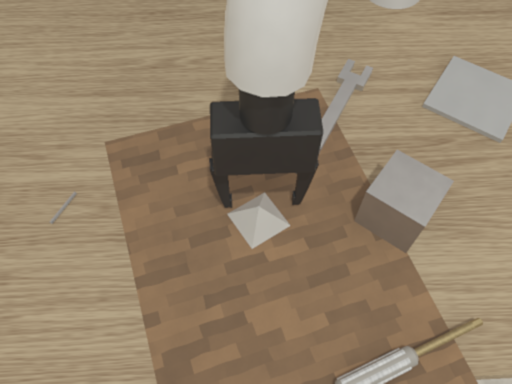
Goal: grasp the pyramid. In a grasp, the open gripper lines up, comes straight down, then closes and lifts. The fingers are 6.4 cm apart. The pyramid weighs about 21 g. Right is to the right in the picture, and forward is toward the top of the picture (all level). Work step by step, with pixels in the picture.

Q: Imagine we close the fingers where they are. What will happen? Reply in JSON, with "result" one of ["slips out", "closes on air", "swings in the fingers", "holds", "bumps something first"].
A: Open fingertips: (232, 204) and (291, 202)
Their height above the table: 0.6 cm
Way in: clear.
The fingers overlap it by 1.2 cm from their tips.
They meet a corner or a slope.
That's too steep for friction to hold.
Answer: {"result": "slips out"}
